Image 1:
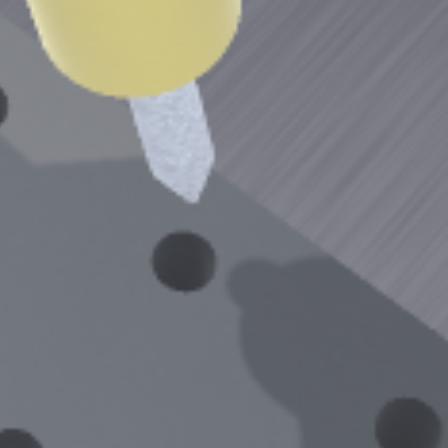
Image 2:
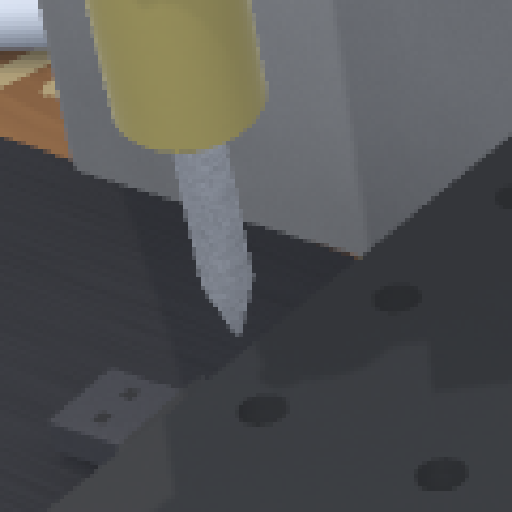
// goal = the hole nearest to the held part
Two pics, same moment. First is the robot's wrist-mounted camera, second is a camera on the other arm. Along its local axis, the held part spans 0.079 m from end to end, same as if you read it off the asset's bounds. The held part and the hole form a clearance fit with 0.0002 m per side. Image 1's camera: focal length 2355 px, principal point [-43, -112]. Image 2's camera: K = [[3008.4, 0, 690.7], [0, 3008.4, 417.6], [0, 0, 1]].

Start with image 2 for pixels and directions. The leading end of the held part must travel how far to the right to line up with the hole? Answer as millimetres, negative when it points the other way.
1
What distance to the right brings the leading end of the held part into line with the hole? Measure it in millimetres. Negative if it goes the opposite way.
1
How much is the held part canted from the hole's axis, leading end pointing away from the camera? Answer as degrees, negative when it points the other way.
12
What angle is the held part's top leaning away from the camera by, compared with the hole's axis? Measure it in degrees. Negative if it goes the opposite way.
-12
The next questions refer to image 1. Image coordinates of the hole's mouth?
[184, 261]
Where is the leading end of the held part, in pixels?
[192, 199]
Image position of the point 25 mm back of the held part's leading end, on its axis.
[146, 35]
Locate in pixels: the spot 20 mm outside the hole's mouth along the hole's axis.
[207, 143]
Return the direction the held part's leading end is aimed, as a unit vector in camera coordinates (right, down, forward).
[0.20, 0.54, 0.82]
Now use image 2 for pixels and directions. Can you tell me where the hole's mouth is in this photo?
[263, 409]
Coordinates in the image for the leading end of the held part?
[238, 332]
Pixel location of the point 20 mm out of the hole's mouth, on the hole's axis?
[231, 230]
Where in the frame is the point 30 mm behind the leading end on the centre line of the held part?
[186, 88]
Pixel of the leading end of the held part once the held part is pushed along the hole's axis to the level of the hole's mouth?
[252, 411]
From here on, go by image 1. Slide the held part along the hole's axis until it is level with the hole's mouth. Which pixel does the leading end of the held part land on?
[183, 249]
